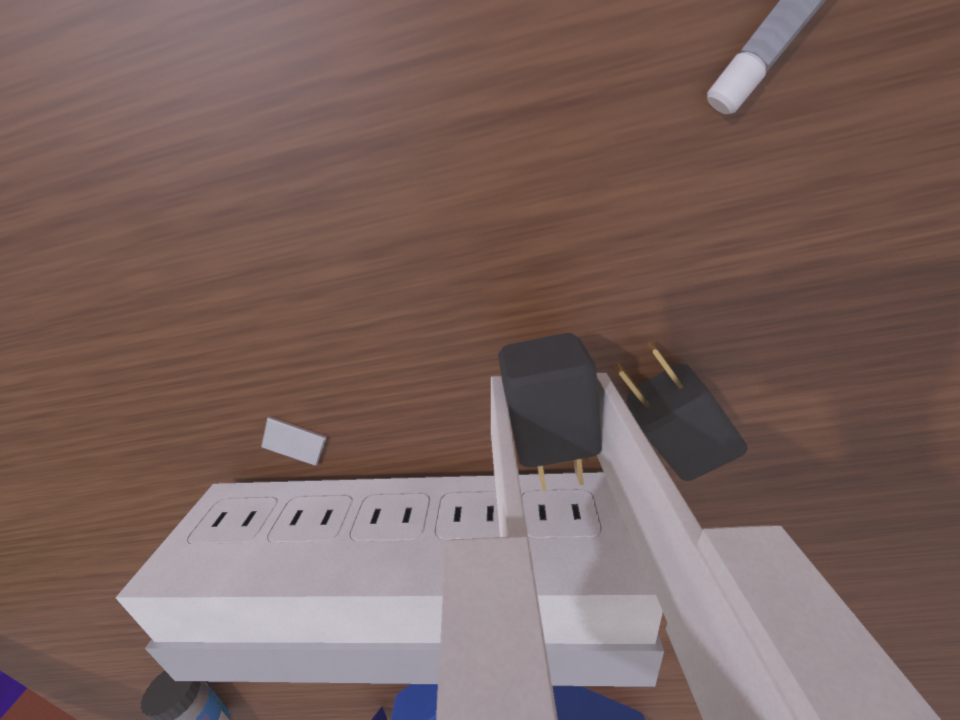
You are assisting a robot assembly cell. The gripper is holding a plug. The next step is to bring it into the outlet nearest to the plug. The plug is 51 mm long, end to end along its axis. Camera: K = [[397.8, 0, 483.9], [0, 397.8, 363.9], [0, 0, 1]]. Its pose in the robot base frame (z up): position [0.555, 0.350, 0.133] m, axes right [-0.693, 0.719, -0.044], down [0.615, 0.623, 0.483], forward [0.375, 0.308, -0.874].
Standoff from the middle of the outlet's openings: 20.0 mm

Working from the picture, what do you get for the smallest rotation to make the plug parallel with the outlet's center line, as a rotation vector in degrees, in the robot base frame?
[0, 0, -7]
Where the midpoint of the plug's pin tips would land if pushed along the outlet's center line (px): (560, 521)
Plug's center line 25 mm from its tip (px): (553, 425)

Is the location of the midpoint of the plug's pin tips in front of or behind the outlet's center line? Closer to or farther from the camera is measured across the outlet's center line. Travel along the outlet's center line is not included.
In front
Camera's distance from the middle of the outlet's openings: 16.4 cm

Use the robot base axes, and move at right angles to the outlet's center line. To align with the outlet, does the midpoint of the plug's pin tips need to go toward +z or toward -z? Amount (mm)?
4.6 mm -z
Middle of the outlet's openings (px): (559, 511)
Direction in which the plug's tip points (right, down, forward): [0.20, 0.86, 0.46]

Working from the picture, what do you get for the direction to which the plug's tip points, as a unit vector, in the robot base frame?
[0.57, 0.82, 0.00]

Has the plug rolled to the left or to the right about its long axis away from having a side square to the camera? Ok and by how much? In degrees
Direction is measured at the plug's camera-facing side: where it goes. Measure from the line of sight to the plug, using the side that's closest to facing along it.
6° right

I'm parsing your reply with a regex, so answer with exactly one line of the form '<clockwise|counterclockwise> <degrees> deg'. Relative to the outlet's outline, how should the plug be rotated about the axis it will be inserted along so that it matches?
clockwise 5 deg

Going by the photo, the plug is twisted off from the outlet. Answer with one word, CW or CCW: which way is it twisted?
CCW

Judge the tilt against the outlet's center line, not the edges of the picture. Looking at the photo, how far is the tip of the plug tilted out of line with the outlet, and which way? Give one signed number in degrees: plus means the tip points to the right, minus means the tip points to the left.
7°

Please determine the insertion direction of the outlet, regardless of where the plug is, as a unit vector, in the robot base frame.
[0.66, 0.75, 0.00]
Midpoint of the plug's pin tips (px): (561, 482)
